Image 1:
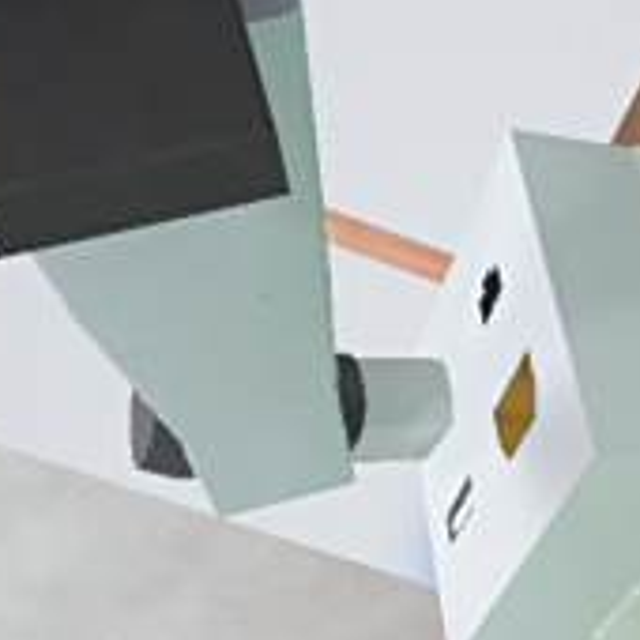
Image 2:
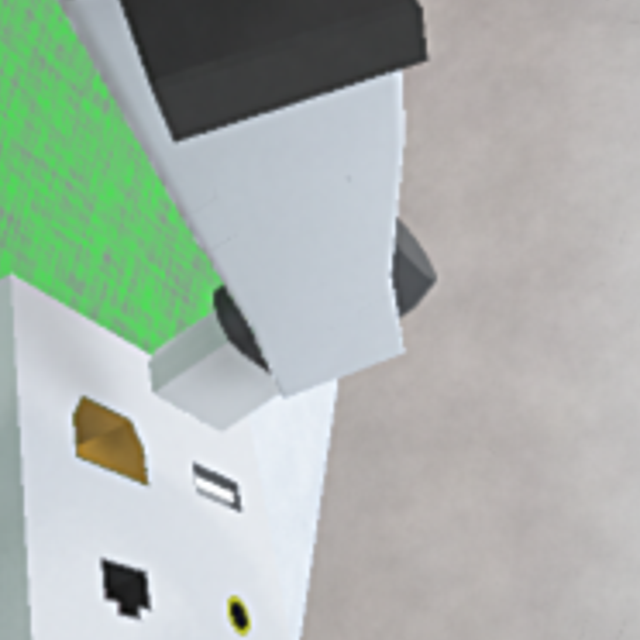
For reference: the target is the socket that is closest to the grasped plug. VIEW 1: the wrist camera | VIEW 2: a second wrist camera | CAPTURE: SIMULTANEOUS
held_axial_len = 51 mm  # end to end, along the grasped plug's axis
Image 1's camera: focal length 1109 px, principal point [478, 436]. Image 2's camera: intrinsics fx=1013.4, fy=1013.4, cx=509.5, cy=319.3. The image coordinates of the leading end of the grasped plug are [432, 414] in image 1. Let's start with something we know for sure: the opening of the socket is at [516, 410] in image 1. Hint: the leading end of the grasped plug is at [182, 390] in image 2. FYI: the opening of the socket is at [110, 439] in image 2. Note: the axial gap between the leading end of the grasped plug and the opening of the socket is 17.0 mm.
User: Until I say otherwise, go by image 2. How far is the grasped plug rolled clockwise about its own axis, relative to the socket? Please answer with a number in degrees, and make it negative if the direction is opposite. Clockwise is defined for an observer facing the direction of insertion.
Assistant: +7

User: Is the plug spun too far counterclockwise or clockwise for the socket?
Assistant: Clockwise

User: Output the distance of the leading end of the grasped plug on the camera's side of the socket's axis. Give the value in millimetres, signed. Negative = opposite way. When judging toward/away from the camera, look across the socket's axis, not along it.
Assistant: -1.0
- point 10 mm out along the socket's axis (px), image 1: [465, 406]
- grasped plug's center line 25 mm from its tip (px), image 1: [300, 414]
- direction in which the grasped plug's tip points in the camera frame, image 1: [0.88, -0.01, 0.47]
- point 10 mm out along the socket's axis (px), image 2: [155, 418]
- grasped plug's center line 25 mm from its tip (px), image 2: [288, 318]
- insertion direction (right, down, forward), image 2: [-0.90, 0.41, 0.15]
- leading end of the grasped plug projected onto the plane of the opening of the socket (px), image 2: [106, 425]
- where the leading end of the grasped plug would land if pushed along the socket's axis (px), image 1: [519, 420]

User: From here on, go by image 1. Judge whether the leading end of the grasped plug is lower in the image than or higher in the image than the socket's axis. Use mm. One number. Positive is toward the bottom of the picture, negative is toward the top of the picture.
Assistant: +1.8
